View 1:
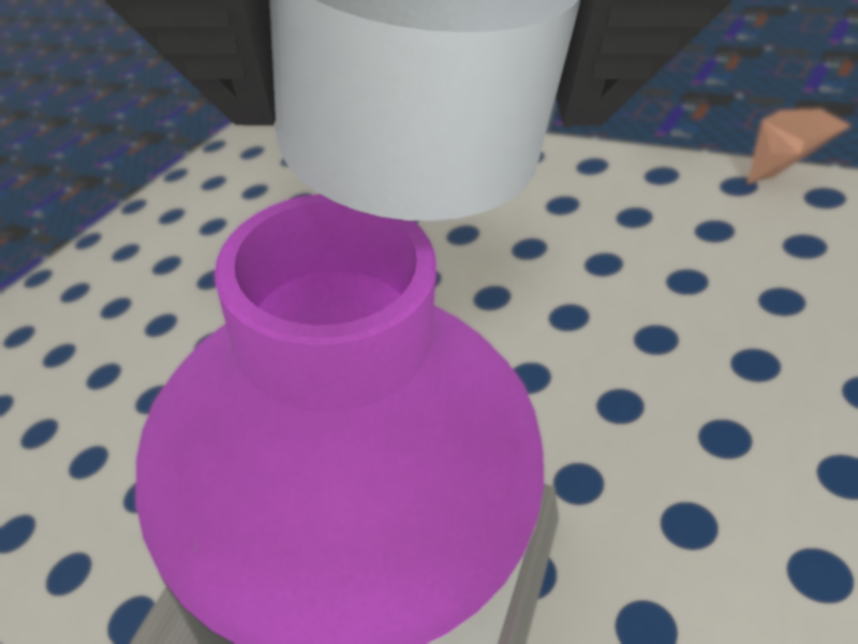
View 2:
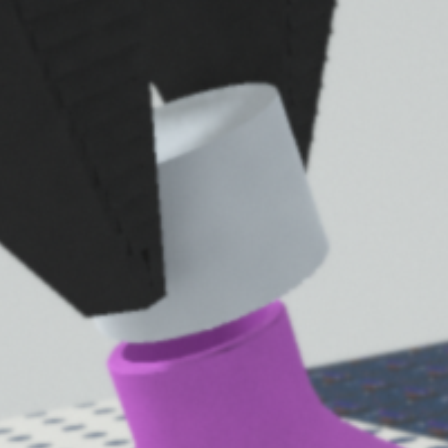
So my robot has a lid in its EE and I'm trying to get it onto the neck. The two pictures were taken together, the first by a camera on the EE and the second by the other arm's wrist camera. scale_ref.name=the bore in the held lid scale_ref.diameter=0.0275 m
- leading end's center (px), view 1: (409, 138)
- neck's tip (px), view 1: (326, 258)
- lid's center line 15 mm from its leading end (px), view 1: (421, 19)
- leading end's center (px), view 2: (213, 285)
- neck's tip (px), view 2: (194, 331)
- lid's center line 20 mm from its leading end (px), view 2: (160, 143)
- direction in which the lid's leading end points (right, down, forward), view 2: [0.33, 0.86, 0.38]
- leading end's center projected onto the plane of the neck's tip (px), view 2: (234, 349)
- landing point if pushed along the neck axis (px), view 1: (408, 198)
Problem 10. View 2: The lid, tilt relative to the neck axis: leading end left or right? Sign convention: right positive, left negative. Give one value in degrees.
+2
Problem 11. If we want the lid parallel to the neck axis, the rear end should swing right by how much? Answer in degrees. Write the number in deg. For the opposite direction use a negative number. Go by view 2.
+2
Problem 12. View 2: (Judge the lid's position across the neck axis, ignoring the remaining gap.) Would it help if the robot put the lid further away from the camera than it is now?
Yes
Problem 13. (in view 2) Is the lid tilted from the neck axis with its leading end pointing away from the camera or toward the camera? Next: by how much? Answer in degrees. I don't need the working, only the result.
away, 3 deg
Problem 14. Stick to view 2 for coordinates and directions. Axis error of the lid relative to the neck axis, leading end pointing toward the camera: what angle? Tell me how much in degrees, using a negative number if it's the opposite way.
-3
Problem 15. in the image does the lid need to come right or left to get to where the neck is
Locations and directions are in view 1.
left
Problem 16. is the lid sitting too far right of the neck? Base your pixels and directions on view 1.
yes
